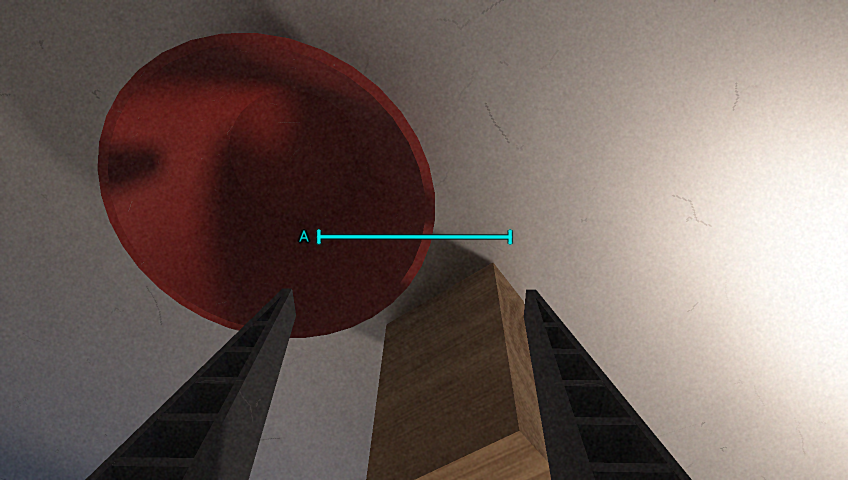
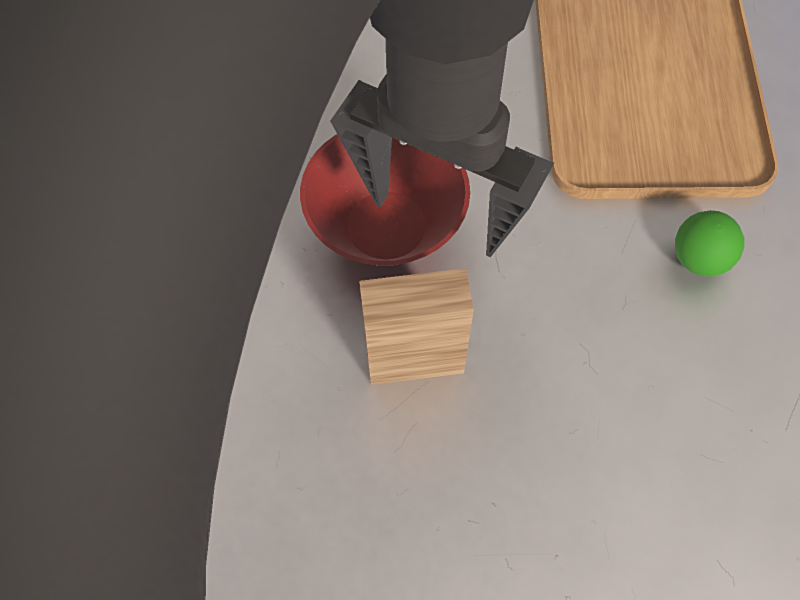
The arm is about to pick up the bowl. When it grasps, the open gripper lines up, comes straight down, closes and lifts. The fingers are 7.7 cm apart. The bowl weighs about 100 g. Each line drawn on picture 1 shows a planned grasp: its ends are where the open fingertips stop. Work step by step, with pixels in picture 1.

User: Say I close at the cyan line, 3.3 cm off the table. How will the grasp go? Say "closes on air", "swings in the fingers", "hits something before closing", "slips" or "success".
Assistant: Open fingertips: [318, 236] and [510, 237]
Way in: clear.
The fingers overlap it by 1.9 cm from their tips.
Width at the pads: 2.1 cm
Once gripped, the pads press on it about 20° from head-on.
Weight: about 100 g
Center of mass: [287, 176], 5.3 cm horizontally from the middle of where it's gripped
That's more twist than the pads can resist.
Answer: swings in the fingers
